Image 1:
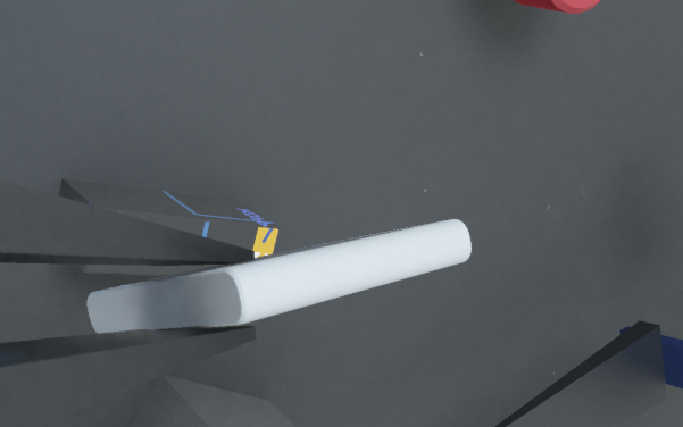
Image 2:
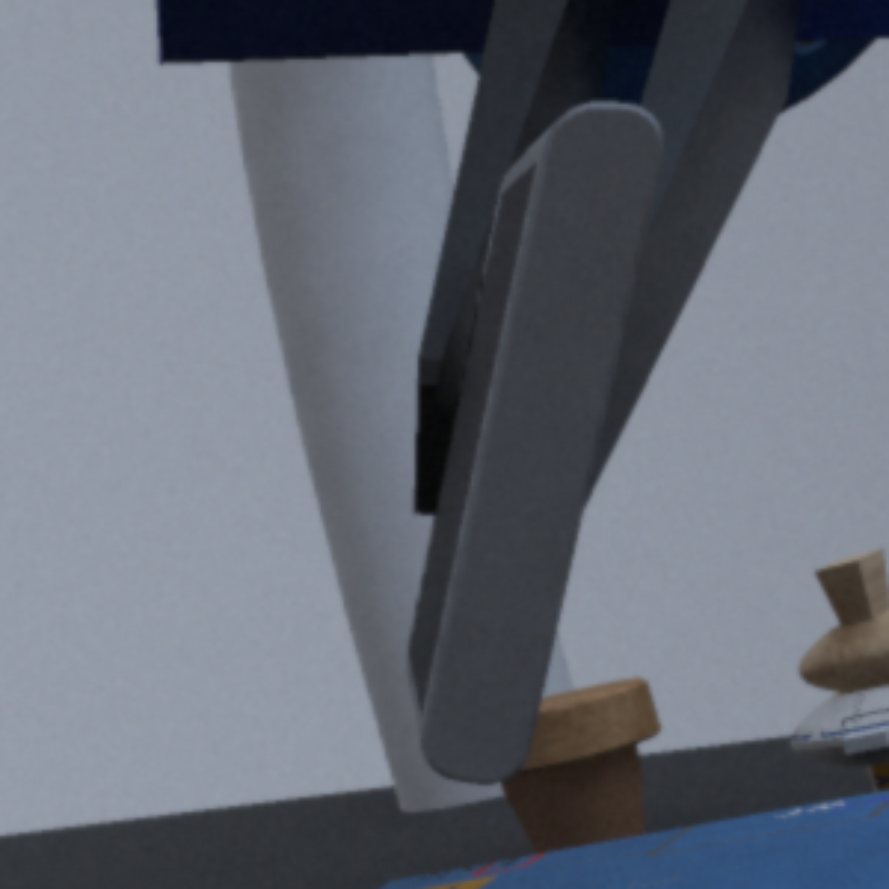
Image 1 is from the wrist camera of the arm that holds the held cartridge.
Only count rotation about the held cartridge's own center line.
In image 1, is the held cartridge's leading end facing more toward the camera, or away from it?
Away

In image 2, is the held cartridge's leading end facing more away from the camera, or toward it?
Toward

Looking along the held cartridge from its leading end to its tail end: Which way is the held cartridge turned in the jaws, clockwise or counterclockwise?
Clockwise
